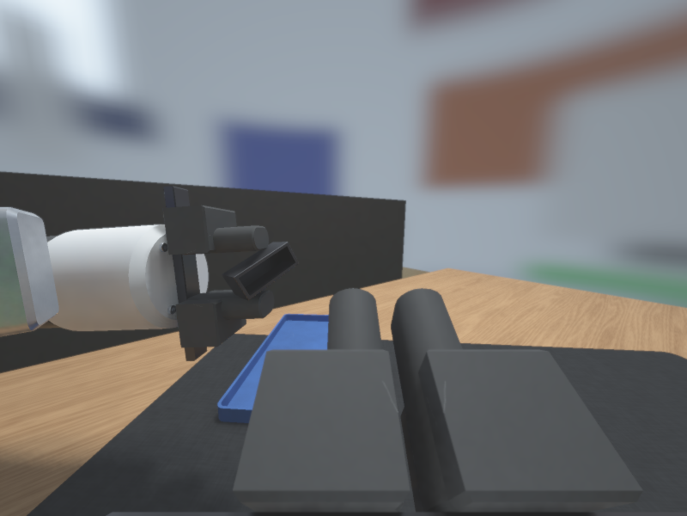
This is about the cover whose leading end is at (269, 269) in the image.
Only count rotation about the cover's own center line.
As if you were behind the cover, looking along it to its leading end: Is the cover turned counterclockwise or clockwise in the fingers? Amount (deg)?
clockwise, 26°
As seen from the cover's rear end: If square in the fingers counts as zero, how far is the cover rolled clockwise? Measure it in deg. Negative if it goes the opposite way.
+26
